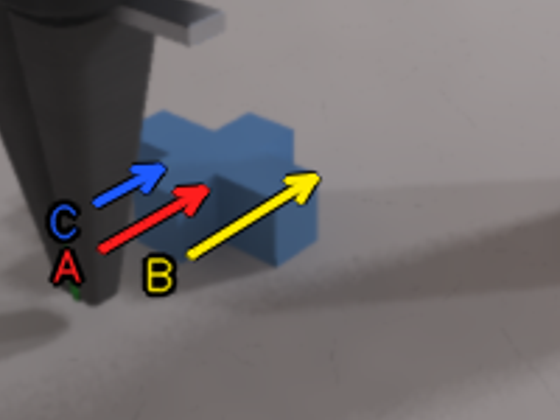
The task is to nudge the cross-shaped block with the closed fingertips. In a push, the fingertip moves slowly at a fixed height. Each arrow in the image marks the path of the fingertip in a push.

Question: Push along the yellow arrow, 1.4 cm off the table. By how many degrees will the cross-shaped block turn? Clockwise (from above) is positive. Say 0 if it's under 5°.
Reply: -48

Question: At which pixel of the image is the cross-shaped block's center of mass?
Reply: (216, 184)
